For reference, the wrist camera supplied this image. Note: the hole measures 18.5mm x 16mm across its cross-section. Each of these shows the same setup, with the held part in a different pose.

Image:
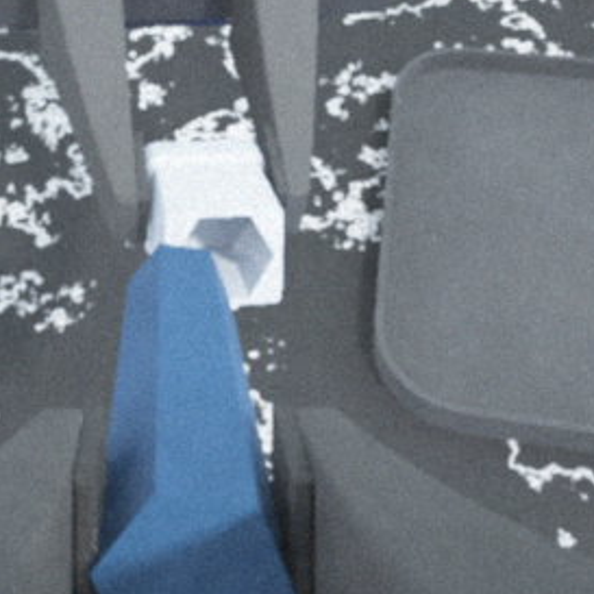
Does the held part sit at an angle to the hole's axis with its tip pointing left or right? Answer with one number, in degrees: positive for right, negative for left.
2
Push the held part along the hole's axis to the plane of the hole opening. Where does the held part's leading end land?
(174, 273)
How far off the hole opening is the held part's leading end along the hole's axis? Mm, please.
6.1 mm

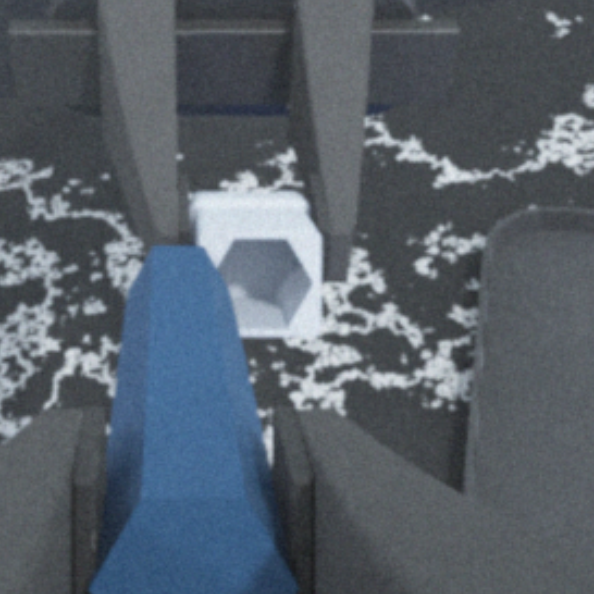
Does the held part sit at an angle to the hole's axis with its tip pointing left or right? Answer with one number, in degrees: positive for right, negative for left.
0
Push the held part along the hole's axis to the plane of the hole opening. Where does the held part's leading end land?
(178, 286)
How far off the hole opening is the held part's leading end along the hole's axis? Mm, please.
2.4 mm

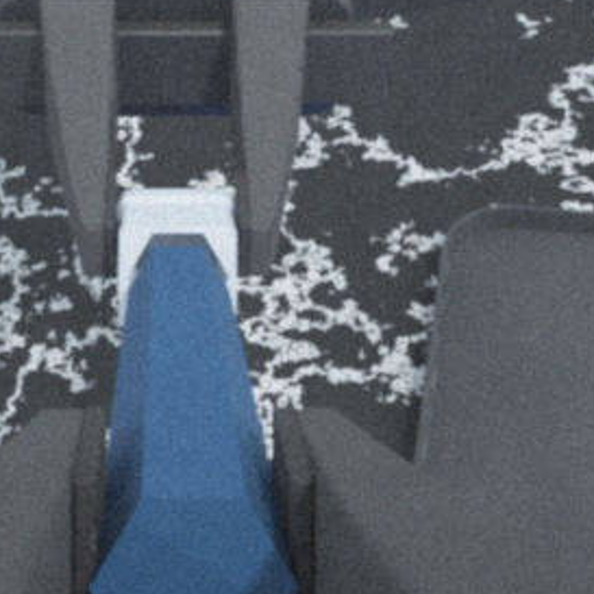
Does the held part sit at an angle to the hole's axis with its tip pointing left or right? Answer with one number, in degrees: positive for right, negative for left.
0
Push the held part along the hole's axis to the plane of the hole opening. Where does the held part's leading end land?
(178, 277)
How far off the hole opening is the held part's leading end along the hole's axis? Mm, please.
Unclear when looking along the axis: probably 0 to 14 mm. A look from the side would settle it.

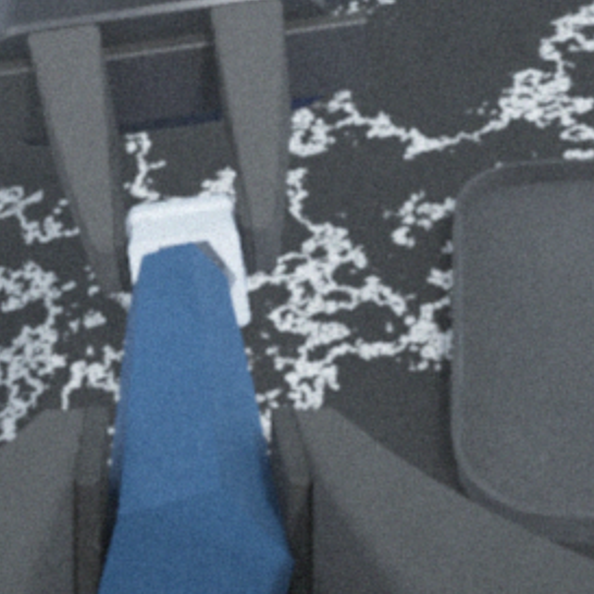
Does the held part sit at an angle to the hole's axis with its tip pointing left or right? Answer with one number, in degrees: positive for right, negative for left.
0
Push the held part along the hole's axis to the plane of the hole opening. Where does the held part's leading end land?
(176, 261)
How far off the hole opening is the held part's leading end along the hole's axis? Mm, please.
Unclear when looking along the axis: probably 4 to 27 mm. A look from the side would settle it.

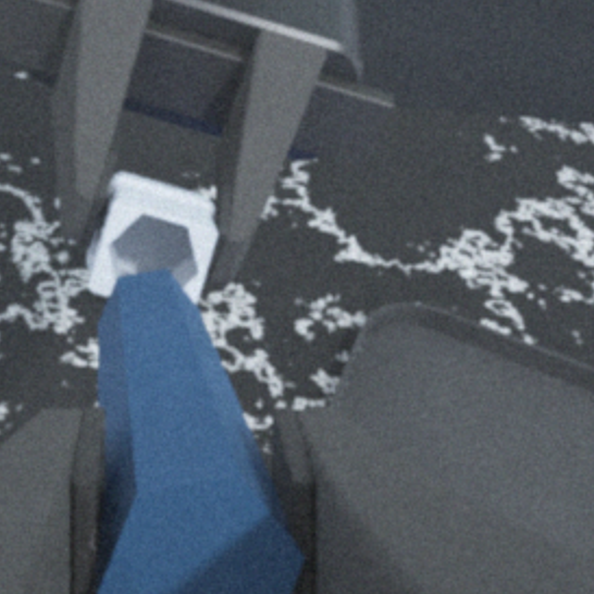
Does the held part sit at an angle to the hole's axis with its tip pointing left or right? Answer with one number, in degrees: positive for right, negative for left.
-2
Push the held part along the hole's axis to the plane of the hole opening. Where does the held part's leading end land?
(146, 285)
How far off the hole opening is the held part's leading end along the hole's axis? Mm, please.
Unclear when looking along the axis: probably 6 to 28 mm. A look from the side would settle it.

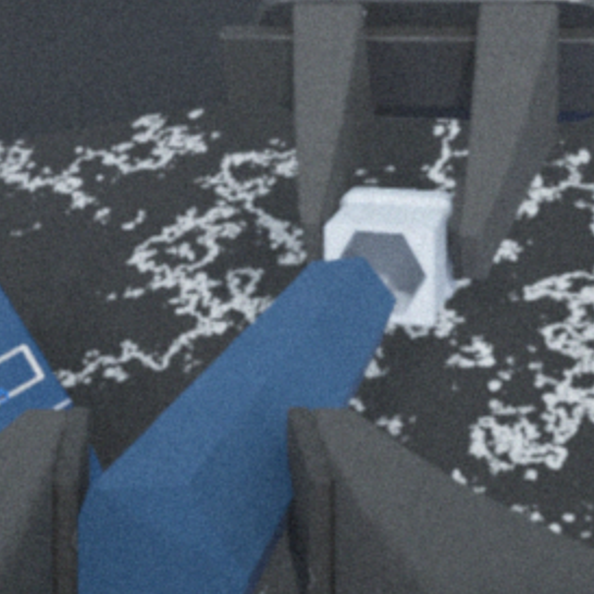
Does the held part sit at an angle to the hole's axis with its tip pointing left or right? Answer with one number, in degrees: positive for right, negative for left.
-1
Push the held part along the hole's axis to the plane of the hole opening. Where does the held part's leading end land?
(373, 263)
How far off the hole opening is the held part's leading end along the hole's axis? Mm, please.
28.8 mm

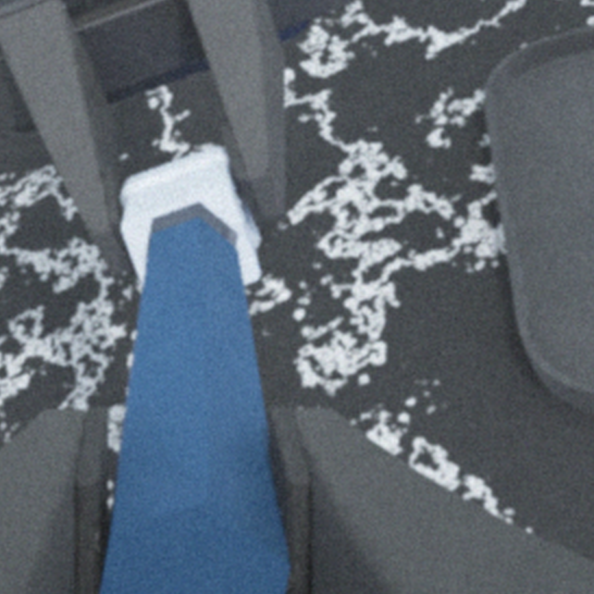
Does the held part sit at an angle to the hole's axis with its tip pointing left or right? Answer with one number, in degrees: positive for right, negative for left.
0
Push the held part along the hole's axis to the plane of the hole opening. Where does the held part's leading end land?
(190, 248)
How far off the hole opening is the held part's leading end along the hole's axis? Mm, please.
10.7 mm

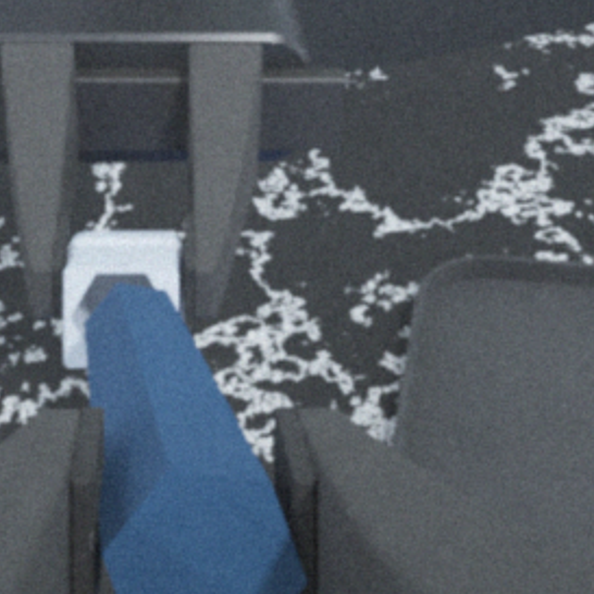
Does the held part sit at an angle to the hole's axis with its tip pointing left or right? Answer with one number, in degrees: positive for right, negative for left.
-5
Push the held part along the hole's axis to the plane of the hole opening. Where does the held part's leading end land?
(136, 313)
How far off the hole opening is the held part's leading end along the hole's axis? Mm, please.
Unclear when looking along the axis: probably 0 to 19 mm. A look from the side would settle it.
